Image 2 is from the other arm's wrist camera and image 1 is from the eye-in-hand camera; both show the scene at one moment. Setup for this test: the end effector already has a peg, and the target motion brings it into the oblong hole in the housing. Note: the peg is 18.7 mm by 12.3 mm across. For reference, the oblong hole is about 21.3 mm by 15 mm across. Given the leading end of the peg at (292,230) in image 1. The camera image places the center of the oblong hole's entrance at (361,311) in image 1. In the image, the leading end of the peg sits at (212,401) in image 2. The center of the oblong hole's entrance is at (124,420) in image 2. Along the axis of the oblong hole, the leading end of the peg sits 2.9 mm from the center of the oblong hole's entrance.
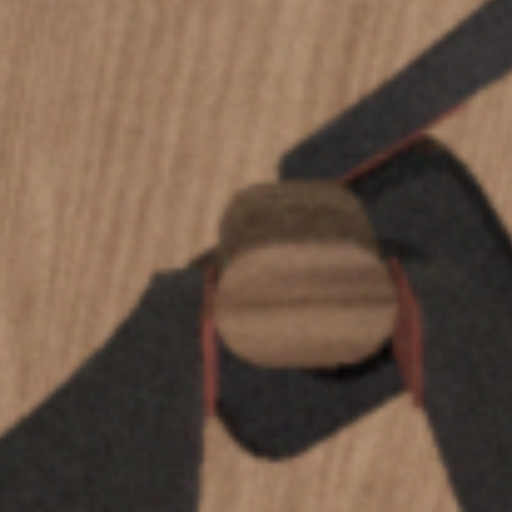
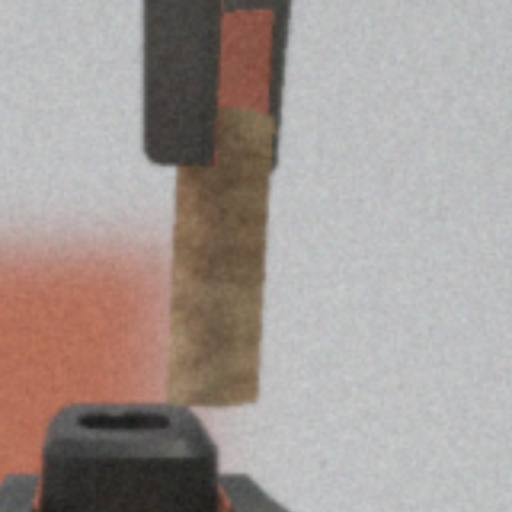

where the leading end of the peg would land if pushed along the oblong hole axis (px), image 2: (212,418)
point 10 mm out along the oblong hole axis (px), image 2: (125,358)
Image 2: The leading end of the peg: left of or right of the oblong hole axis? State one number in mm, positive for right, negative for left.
14
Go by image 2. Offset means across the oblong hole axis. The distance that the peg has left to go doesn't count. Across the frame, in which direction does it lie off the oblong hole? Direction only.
right
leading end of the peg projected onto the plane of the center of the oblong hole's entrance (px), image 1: (291,225)
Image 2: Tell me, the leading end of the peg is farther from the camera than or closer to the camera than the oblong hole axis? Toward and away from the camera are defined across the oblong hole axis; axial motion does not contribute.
farther
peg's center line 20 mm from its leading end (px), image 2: (218,277)
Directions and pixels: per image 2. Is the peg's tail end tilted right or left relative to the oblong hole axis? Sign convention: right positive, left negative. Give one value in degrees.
2
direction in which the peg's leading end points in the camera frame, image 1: [0.01, -0.20, 0.98]
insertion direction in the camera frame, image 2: [0.00, 0.98, 0.20]
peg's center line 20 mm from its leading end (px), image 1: (297,259)
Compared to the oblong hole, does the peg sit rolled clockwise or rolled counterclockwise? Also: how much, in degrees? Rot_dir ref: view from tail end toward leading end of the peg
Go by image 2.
30° clockwise
